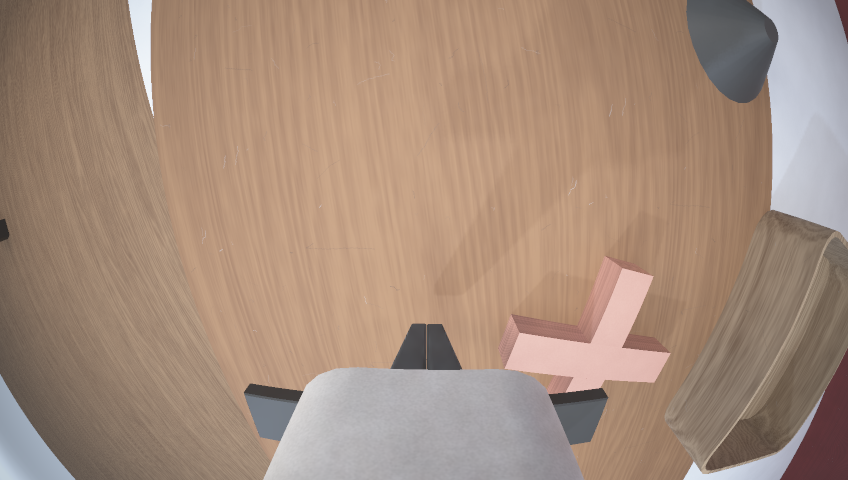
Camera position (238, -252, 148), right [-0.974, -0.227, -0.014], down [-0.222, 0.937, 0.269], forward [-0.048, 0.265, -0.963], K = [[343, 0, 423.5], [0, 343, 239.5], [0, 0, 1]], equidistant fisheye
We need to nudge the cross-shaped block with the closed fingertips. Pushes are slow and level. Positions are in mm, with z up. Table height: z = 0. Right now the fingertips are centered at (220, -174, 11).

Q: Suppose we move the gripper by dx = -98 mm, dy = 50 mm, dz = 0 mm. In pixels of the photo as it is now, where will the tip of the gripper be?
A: (568, 423)

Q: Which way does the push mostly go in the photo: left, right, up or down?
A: right

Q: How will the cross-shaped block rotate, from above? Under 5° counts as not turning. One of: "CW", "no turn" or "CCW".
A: CCW

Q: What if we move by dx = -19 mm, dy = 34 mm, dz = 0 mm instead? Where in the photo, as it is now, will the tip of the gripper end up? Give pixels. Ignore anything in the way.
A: (447, 389)

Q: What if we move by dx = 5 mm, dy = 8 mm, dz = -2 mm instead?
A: (413, 338)
